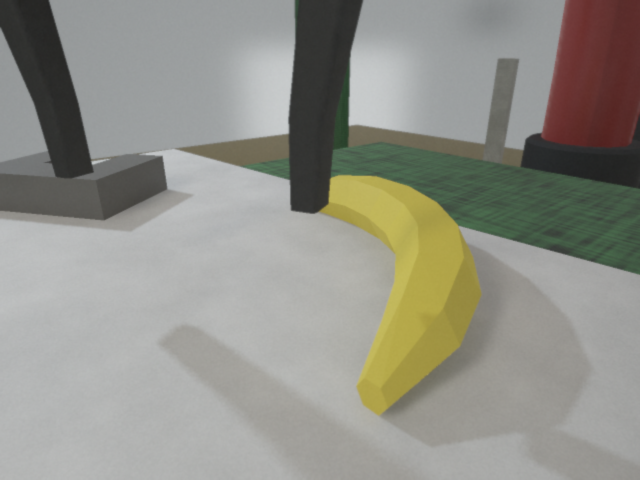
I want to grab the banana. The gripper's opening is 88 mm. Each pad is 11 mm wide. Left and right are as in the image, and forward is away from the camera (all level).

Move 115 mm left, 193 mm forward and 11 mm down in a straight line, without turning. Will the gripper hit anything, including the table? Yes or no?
No
